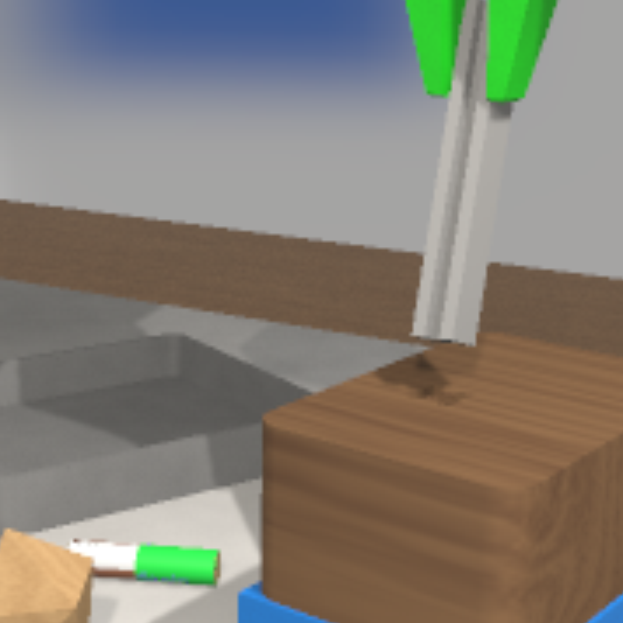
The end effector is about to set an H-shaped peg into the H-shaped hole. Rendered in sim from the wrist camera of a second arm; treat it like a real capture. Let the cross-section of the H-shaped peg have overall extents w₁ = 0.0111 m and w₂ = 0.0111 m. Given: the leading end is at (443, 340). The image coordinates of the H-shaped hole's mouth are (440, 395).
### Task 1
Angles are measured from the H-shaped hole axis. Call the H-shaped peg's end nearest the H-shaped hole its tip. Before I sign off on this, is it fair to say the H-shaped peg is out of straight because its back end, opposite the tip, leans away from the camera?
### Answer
Yes
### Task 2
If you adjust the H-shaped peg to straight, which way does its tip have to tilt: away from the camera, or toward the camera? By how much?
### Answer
Away from the camera, 19 degrees
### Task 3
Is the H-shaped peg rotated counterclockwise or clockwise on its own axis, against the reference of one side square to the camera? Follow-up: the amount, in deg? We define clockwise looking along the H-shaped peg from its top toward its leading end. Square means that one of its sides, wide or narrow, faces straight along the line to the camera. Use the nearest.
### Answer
Can't tell exactly from this view: somewhere between 58° clockwise and 23° clockwise. A closer look or another angle would help.
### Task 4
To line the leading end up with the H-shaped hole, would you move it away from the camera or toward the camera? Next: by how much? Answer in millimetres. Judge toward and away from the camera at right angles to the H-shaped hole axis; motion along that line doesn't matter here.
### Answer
Hard to tell from this view: somewhere between 8 mm toward and 4 mm away. A closer look or another angle would help.
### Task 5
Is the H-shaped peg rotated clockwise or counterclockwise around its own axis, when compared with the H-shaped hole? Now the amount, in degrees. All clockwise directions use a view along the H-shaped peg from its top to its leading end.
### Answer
Can't tell exactly from this view: probably between 13° clockwise and 22° counterclockwise. A closer look or another angle would help.
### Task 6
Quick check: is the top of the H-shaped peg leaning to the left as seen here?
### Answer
No.
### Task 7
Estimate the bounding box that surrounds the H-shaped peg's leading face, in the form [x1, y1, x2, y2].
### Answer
[411, 335, 474, 346]
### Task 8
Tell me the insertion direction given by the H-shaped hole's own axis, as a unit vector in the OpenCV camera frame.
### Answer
[-0.02, 0.96, 0.28]
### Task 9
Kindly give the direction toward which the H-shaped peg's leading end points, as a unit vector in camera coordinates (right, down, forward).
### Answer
[-0.16, 0.99, -0.03]
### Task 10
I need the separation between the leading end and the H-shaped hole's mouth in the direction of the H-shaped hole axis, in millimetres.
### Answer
14 mm
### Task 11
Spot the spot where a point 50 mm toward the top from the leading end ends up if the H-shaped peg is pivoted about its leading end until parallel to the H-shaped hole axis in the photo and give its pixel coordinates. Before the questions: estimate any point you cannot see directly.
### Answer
(453, 129)
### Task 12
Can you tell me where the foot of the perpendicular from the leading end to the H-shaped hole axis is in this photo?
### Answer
(443, 341)
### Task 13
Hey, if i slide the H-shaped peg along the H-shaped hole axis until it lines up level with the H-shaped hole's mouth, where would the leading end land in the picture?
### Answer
(440, 395)
